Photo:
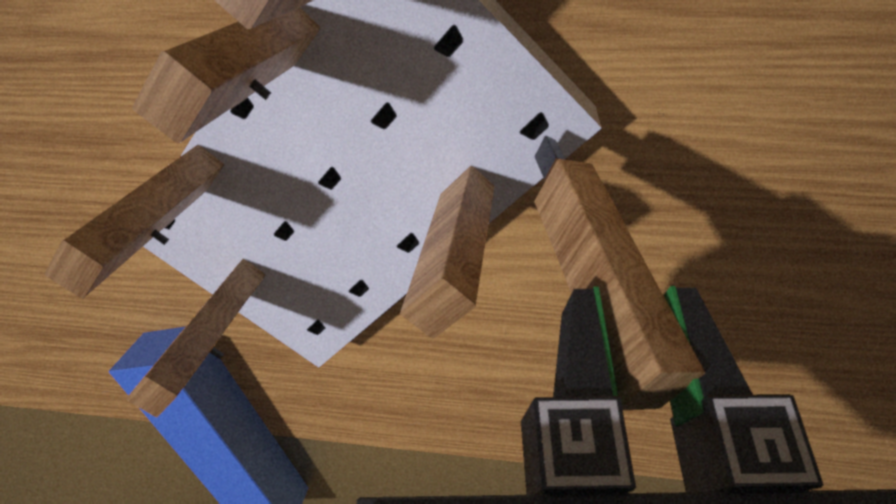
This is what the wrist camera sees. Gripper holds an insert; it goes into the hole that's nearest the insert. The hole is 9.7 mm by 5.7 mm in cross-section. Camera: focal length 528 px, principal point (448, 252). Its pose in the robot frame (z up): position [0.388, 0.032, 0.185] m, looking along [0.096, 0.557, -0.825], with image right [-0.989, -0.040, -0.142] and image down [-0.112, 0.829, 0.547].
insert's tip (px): (545, 147)
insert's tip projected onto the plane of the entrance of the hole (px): (545, 136)
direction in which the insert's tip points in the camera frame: [-0.17, -0.75, 0.64]

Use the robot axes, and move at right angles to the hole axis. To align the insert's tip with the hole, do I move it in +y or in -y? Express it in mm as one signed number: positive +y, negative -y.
-3
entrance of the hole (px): (535, 127)

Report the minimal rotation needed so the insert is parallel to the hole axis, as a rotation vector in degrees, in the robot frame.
[15, 19, 0]

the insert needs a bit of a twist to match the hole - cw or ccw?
cw

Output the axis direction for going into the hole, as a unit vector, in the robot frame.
[0.00, 0.00, -1.00]

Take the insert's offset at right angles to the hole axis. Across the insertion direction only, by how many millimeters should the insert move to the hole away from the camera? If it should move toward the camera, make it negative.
-3 mm

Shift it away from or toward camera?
Toward

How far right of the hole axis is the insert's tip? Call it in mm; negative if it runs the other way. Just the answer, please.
3

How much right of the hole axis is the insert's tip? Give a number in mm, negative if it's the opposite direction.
3

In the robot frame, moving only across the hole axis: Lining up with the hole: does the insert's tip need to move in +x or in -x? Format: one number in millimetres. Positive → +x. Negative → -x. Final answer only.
3

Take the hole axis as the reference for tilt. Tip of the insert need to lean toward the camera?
No

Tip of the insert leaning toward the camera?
Yes
